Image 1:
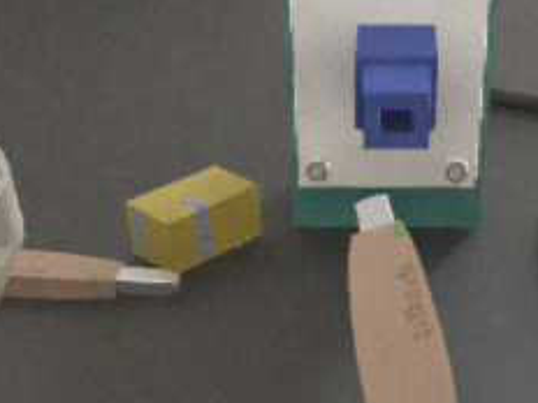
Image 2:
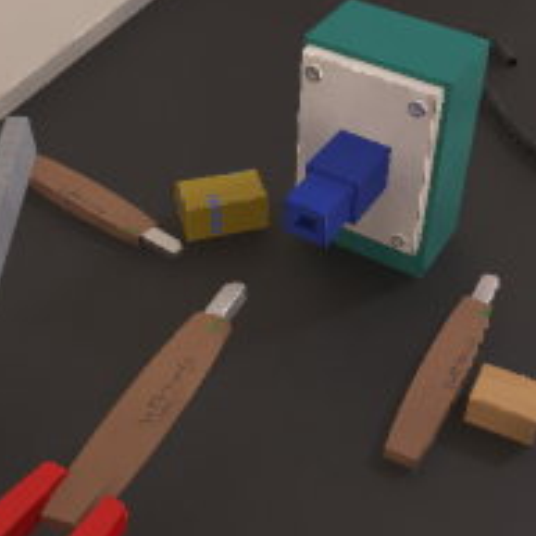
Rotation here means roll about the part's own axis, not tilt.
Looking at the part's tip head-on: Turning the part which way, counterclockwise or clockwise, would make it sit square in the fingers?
counterclockwise
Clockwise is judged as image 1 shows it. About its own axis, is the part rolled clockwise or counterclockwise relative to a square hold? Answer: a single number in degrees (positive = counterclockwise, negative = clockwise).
17
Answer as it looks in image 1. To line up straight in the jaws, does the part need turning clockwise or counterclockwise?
clockwise
